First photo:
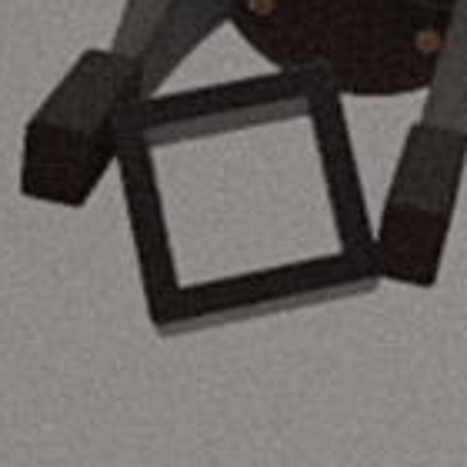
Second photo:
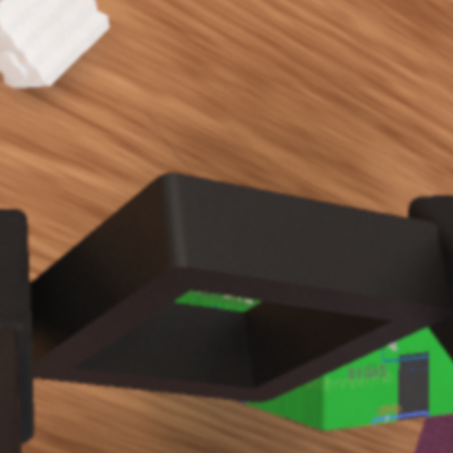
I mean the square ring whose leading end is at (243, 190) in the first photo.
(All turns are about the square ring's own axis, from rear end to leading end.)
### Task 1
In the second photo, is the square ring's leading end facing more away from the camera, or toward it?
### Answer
away
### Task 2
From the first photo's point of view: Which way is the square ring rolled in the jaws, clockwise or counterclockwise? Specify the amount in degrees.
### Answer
counterclockwise, 26.2°
